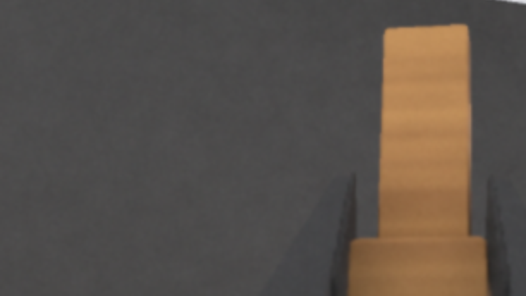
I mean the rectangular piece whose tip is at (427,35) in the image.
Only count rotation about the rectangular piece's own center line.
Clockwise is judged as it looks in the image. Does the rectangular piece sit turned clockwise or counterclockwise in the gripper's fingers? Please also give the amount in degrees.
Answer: 7 deg counterclockwise
